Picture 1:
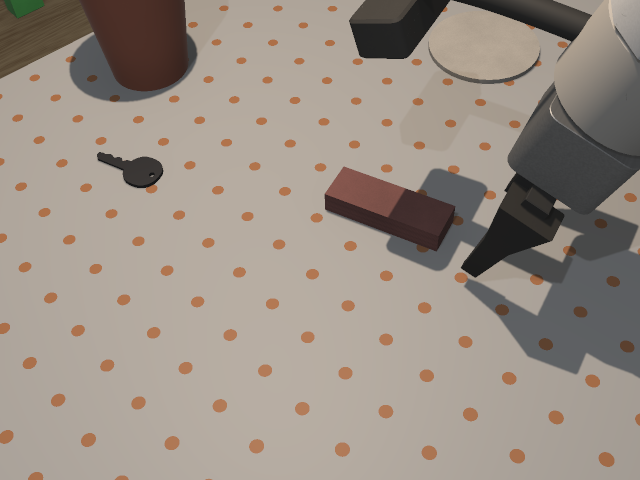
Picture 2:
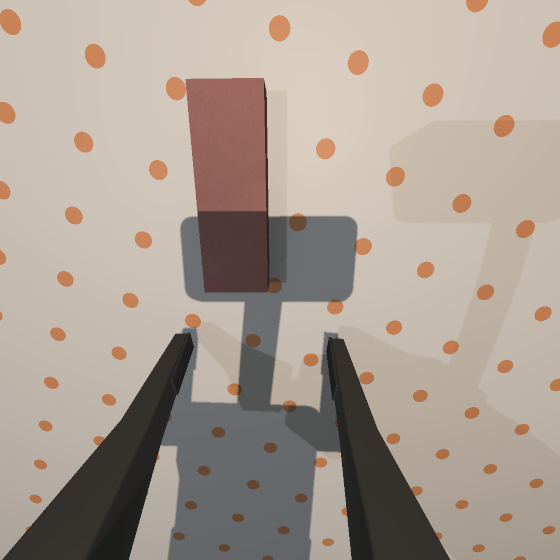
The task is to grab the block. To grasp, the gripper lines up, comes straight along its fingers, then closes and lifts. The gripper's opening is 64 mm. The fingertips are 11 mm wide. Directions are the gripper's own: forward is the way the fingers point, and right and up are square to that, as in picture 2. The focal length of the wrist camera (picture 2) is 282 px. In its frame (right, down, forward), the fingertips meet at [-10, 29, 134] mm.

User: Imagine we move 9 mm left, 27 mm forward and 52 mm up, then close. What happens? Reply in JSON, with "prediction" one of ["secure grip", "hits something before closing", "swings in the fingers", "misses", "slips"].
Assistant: {"prediction": "secure grip"}

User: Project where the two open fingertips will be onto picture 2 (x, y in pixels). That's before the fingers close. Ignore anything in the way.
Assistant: [167, 213] and [314, 217]
